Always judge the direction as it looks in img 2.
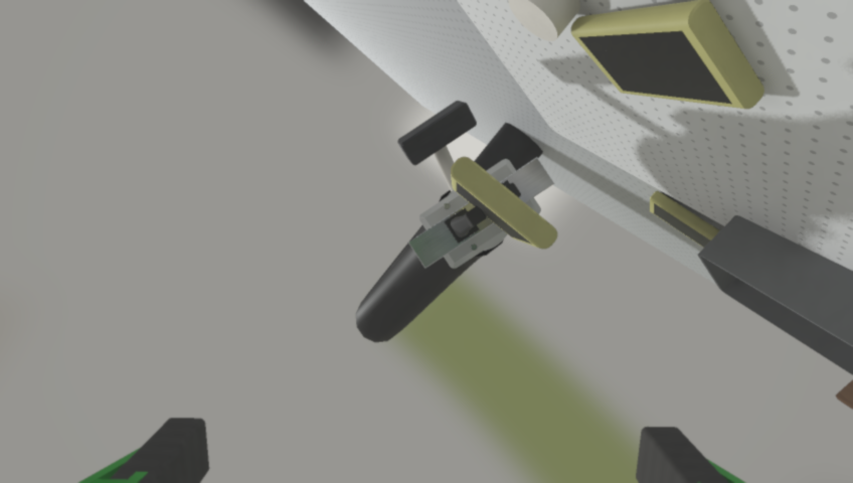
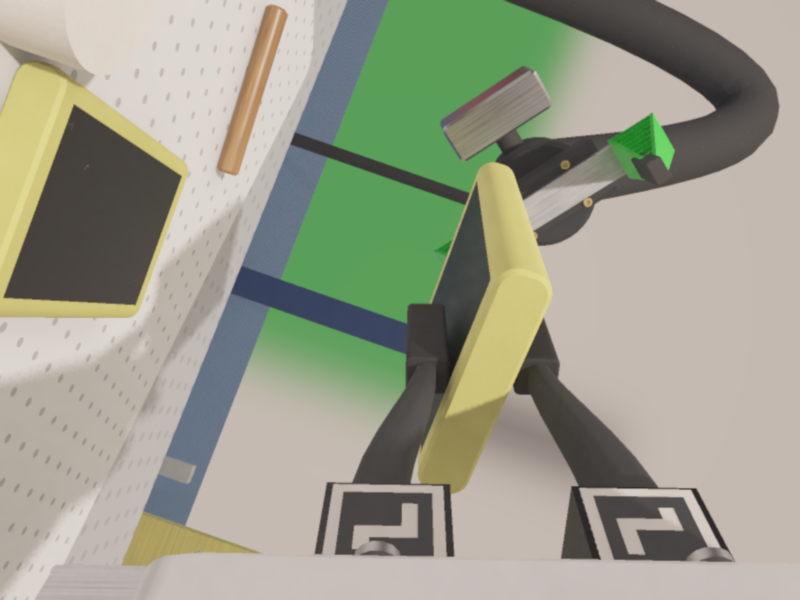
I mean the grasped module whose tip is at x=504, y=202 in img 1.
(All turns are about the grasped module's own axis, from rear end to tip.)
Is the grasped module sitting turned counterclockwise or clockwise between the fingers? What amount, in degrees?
clockwise, 17.2 deg
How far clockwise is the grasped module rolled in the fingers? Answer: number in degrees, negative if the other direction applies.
+17.2
